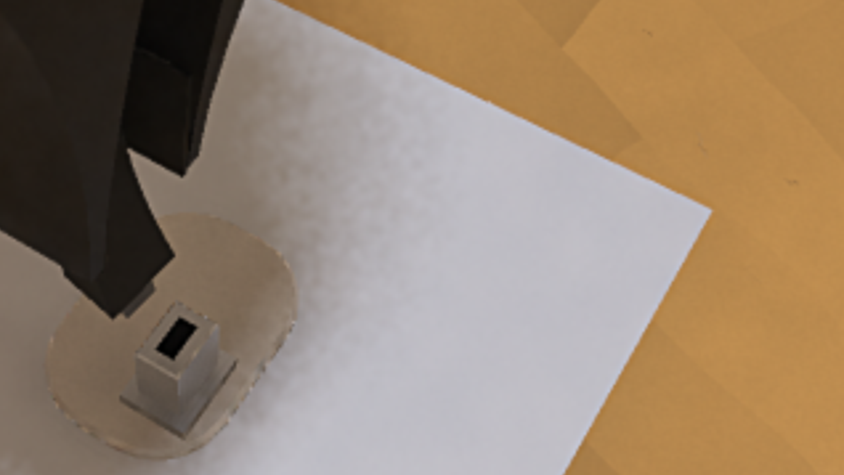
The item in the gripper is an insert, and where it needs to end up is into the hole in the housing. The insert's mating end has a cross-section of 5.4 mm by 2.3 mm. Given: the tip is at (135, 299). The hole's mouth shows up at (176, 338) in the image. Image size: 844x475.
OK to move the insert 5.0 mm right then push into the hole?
Not yet. Swing the insert's upper end 7° right and 7° to the far side, pivoting on its tip. Roll it 11° counterclockwise, as seen from its upper end. Then make that move, and slide it straight in.
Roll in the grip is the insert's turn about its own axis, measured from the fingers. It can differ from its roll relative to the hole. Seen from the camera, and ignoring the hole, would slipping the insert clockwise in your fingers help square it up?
No
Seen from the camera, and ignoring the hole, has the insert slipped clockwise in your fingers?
Yes
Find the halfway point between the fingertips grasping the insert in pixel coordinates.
(72, 181)
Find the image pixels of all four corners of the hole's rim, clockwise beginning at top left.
(179, 316), (198, 327), (173, 360), (154, 349)
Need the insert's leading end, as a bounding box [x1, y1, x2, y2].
[114, 279, 156, 319]
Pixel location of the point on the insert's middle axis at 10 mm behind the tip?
(121, 270)
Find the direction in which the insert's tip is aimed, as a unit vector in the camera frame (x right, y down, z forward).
[0.14, 0.32, 0.94]
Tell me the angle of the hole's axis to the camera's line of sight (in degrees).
27
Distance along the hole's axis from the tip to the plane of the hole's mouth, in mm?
11.0 mm
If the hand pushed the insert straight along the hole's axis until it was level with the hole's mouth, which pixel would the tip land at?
(139, 338)
